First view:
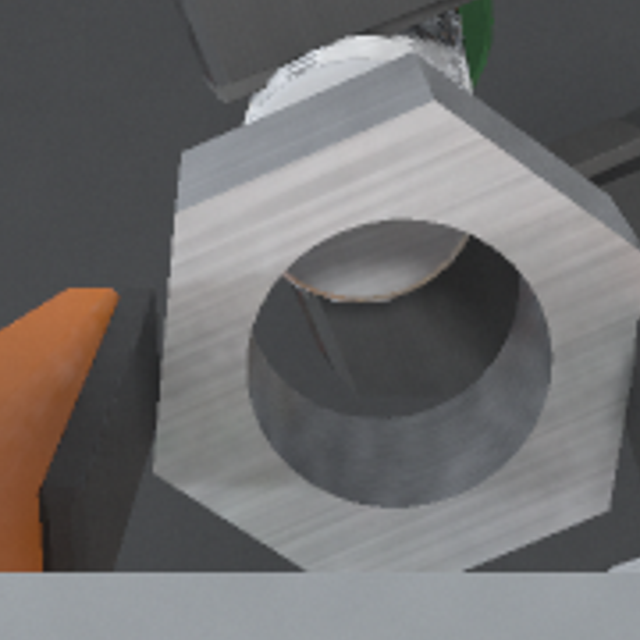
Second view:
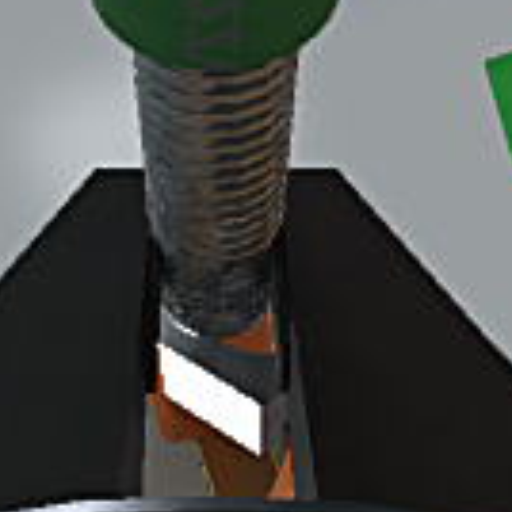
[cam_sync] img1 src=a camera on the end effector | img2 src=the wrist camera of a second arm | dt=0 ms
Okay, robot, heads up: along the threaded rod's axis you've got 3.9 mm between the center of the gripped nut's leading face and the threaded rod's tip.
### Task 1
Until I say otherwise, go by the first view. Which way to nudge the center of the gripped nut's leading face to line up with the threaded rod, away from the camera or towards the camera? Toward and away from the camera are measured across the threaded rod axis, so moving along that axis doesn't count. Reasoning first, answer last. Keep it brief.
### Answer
The first view: leading end at (382, 291), threaded rod at (359, 185)
The second view: leading end at (260, 291), threaded rod at (216, 281)
Let g be the gap along the axis, d the offset away from the first view's camera, and s the offset to the right in the first view
s ≈ 1.7 mm
In the first view it looks 6.3 mm out along the axis: 0.25 g + 0.97 d - 0.03 s = 6.3
In the second view it looks 1.2 mm out along the axis: 0.45 g - 0.35 d + 0.82 s = 1.2
Solving: g = 3.9 mm, d = 5.5 mm
Final answer: Towards
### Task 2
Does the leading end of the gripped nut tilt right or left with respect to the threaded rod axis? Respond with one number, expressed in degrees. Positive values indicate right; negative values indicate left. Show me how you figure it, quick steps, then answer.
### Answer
Leading end at (382, 291)
10 mm back along its center line: (395, 345)
If it were straight, that would be at (382, 345)
The difference has a component of 13.0 px right
At about 17.82 px/mm, that's 13.0 / 17.82 = 0.7 mm
Its rear end leans asin(0.7 / 10) = 4° that way, so its leading end points left
Final answer: -4
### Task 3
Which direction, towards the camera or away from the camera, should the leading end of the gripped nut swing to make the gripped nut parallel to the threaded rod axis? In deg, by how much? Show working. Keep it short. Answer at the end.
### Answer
If it were straight, the gripped nut would be seen about 18° from end-on
It's seen about 18° from end-on
Its rear end leans 18 - 18 = 0°
Final answer: 0°
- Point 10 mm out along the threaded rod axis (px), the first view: (356, 229)
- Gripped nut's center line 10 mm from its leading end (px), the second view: (260, 330)
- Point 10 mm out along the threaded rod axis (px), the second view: (216, 317)
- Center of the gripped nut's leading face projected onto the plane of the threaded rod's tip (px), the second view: (261, 277)
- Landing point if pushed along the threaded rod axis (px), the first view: (383, 272)
